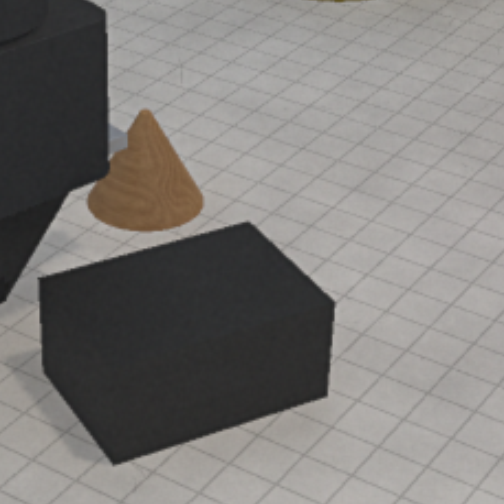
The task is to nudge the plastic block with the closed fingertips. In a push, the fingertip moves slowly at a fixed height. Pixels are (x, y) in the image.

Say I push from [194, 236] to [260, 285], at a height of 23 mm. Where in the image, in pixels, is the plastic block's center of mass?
[184, 338]

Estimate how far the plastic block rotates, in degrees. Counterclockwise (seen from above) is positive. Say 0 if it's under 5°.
-24
